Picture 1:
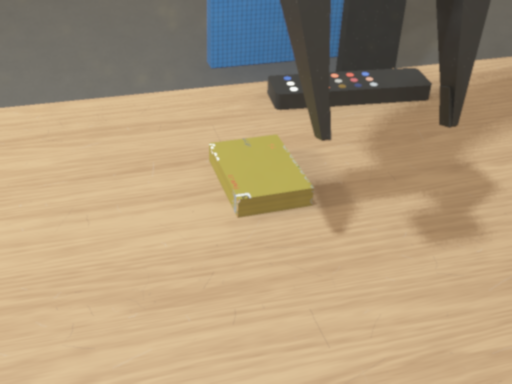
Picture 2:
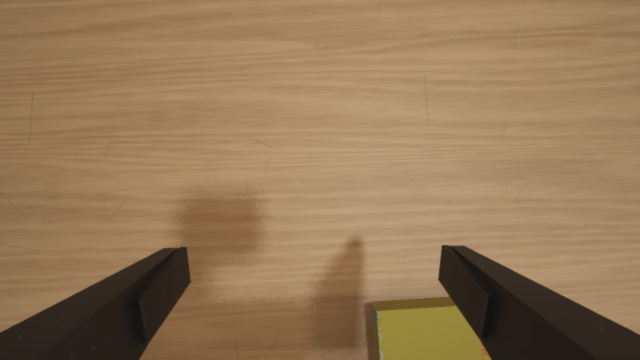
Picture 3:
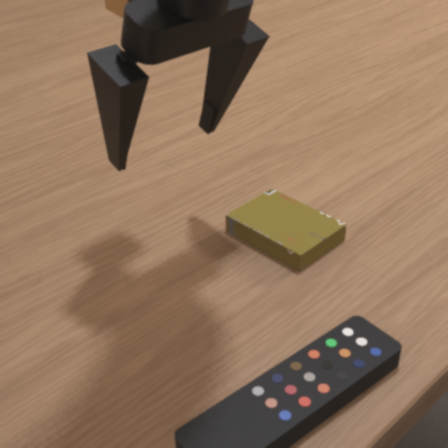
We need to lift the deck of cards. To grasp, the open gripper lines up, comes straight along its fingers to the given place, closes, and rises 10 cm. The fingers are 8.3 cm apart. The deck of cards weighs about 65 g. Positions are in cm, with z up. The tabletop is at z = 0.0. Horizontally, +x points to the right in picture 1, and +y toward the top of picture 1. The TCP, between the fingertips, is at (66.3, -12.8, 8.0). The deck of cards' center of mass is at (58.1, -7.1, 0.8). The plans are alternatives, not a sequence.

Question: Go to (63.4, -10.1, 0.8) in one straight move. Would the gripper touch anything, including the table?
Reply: Yes.

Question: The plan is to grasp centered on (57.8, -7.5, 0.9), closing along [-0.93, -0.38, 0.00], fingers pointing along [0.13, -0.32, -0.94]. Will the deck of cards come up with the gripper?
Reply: Yes

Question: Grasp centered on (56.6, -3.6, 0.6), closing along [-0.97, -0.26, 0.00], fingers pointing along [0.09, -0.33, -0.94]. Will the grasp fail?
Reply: No.

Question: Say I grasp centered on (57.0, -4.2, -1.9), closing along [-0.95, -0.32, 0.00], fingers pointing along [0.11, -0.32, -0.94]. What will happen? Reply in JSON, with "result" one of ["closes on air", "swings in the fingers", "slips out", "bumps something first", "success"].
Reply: {"result": "bumps something first"}

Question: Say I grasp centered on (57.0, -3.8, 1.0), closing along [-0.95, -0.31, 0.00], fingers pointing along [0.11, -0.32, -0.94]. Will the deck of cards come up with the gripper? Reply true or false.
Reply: true

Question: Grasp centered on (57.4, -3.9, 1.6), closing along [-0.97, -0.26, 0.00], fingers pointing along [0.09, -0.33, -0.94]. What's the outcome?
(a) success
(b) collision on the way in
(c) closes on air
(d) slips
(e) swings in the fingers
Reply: a

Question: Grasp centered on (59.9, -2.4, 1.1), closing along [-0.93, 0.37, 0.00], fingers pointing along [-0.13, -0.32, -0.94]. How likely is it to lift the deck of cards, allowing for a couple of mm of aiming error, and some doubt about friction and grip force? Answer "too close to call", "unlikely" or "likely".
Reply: unlikely

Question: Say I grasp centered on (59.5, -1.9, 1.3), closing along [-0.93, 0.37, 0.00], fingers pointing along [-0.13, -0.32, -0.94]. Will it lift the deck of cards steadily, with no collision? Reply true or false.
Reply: false
